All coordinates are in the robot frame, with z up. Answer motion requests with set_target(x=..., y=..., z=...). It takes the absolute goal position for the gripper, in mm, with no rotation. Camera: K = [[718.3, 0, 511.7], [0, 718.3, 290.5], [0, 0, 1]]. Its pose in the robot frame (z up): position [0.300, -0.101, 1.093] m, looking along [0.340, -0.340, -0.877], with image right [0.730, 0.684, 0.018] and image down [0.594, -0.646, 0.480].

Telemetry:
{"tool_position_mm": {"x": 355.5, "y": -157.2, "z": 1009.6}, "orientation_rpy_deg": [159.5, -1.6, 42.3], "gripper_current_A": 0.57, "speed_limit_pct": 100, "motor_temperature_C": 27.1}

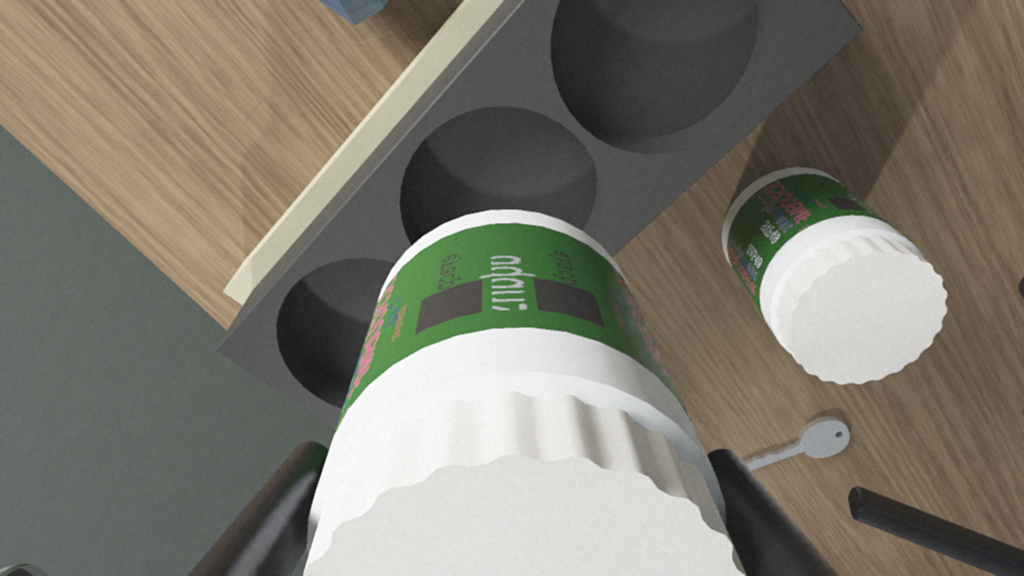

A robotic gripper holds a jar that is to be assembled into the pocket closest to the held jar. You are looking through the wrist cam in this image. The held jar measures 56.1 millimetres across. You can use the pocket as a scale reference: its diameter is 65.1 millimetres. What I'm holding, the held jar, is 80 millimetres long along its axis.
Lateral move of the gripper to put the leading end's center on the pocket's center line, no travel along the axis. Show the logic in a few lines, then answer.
Now at {"x": 355.5, "y": -157.2, "z": 1009.6}
Move by {"x": 2.6, "y": -3.6, "z": 0.0}
x: 355.5 + 2.6 = 358.1
y: -157.2 - 3.6 = -160.8
z: 1009.6 + 0.0 = 1009.6
So: set_target(x=358.1, y=-160.8, z=1009.6)
